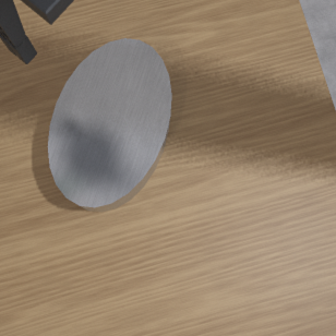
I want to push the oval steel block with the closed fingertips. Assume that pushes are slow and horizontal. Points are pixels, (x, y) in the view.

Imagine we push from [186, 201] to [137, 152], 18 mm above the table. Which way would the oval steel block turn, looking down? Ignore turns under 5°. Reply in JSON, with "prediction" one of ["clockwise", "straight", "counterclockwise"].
{"prediction": "straight"}
